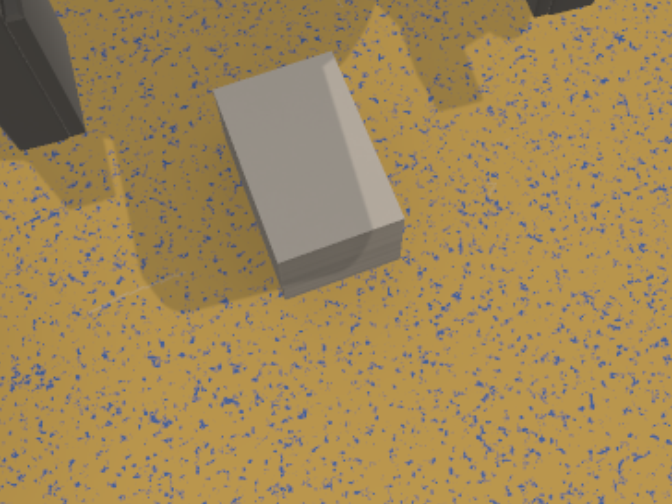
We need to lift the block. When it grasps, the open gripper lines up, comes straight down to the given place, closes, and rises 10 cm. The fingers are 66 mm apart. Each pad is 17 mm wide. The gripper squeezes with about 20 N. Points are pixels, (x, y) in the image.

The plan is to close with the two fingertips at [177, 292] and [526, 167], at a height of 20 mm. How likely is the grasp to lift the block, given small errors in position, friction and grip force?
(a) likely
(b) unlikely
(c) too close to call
c
